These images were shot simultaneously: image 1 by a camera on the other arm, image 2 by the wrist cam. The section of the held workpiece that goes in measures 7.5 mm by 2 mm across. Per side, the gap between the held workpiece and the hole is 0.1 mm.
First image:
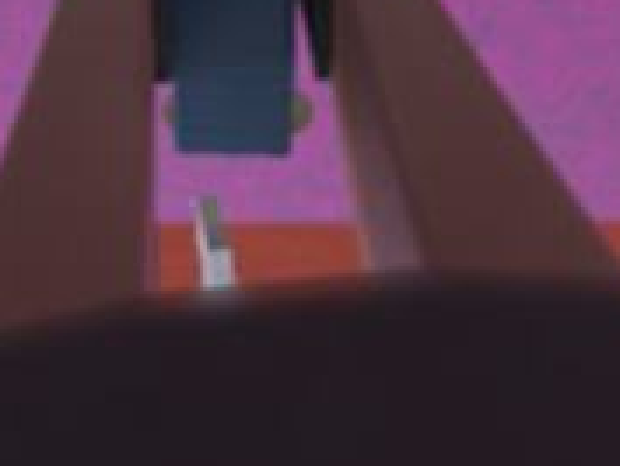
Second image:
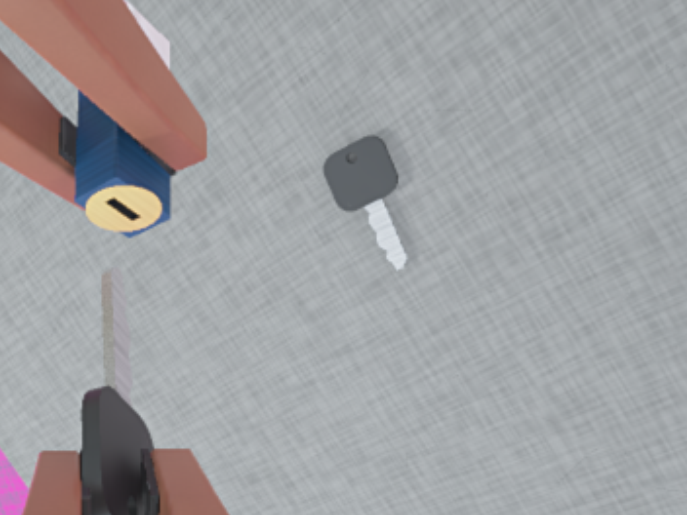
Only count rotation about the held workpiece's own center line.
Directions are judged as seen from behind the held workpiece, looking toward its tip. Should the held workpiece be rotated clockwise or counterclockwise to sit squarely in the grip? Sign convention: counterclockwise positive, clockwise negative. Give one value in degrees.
-26
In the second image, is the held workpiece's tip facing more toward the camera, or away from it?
away
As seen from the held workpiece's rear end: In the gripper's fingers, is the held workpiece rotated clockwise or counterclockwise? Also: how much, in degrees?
26 degrees counterclockwise
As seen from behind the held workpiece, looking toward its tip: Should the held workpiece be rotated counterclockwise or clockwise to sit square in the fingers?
clockwise
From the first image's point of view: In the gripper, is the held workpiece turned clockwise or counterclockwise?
clockwise
